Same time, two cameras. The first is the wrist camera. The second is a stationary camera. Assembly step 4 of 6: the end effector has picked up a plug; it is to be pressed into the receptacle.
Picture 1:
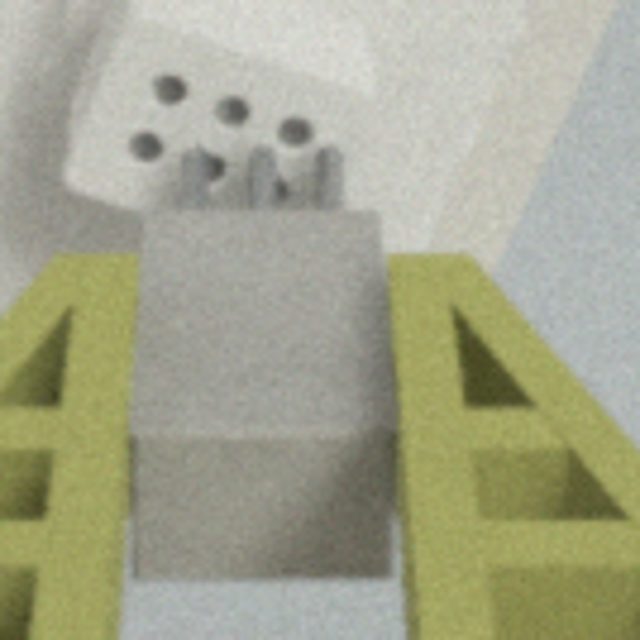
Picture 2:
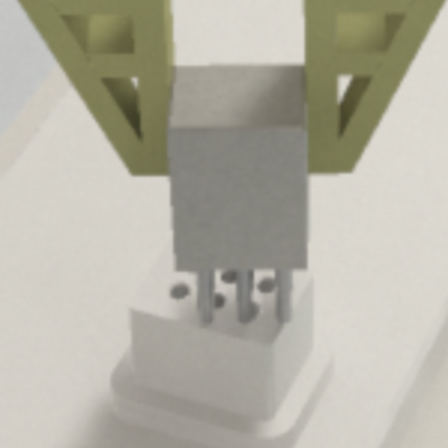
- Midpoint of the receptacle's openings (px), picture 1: [219, 142]
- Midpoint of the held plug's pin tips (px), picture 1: [262, 185]
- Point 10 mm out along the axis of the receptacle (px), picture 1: [220, 233]
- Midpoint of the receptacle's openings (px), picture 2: [222, 287]
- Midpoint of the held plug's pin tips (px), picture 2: [246, 302]
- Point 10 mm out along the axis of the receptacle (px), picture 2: [221, 206]
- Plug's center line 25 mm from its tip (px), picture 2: [238, 108]
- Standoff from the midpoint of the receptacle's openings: 0.4 mm
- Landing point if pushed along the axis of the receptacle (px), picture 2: [246, 306]
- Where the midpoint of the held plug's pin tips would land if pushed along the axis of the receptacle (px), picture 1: [262, 182]
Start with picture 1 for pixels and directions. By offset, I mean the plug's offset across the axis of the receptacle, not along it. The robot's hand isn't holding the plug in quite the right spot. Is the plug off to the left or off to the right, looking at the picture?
It's off to the right.
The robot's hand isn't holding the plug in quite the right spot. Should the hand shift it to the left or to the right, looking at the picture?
It should shift it to the left.
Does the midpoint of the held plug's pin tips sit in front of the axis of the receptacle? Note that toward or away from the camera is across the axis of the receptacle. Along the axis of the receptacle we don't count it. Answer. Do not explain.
No
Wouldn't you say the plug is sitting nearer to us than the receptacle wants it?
No
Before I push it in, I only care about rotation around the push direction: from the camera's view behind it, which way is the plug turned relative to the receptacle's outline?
Counterclockwise
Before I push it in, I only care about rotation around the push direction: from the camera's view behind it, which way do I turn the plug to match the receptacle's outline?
Clockwise
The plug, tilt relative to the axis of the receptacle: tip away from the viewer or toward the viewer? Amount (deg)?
Toward, 4.4°
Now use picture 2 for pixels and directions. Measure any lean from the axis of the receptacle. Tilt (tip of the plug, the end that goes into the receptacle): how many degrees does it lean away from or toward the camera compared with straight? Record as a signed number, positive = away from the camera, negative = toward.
4.4°
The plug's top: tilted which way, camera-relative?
Toward the camera.
